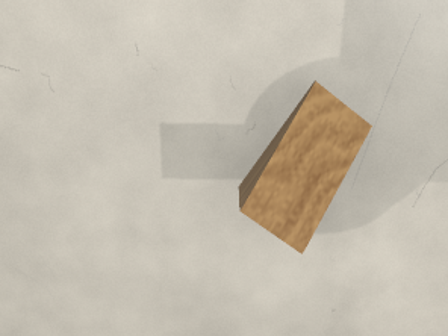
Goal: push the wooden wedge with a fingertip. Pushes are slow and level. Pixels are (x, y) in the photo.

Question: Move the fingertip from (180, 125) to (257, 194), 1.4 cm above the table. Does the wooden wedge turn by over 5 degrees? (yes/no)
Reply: yes
